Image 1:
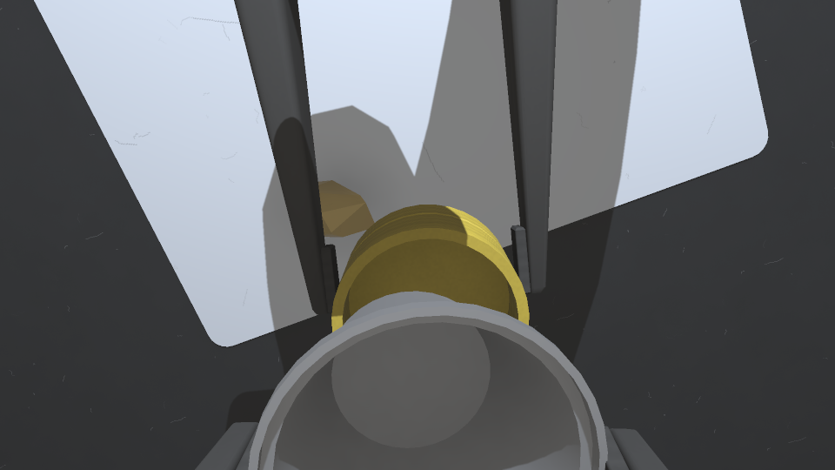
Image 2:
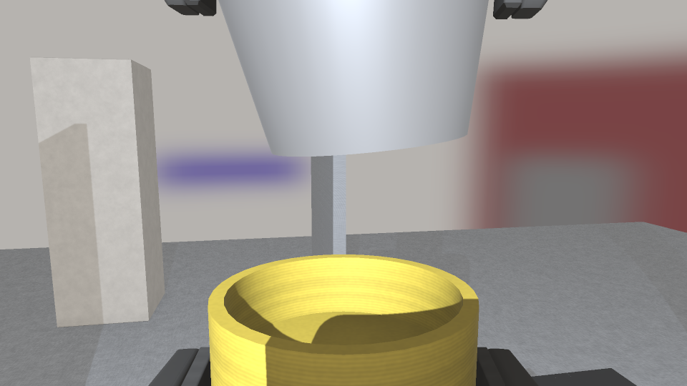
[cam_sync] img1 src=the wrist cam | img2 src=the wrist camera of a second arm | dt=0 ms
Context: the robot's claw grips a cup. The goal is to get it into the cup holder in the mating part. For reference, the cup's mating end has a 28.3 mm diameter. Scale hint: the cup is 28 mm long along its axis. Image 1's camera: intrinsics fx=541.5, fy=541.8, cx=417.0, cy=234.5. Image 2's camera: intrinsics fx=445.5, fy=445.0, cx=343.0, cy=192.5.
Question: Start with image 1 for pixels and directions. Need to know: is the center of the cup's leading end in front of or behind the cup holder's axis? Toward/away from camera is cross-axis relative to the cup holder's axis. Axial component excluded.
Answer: In front
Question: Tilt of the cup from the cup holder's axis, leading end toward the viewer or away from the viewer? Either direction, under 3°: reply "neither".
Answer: Away
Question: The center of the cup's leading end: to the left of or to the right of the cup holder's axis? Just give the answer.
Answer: Left
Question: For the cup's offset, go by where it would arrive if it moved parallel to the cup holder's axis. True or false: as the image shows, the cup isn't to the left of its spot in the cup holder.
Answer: False
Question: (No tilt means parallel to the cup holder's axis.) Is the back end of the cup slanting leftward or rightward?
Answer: It slants rightward.
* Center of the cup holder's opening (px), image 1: (430, 323)
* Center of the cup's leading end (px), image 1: (411, 372)
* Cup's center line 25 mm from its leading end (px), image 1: (429, 462)
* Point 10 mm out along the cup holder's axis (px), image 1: (431, 345)
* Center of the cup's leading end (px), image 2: (368, 141)
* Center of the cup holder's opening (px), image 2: (343, 290)
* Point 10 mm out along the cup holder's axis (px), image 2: (343, 228)
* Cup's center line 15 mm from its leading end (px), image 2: (358, 34)
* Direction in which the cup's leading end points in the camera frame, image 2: [0.10, 0.97, 0.20]
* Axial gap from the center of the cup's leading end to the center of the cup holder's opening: 23.6 mm
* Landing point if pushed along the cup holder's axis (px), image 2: (366, 295)
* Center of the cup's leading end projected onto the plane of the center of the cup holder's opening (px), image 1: (412, 315)
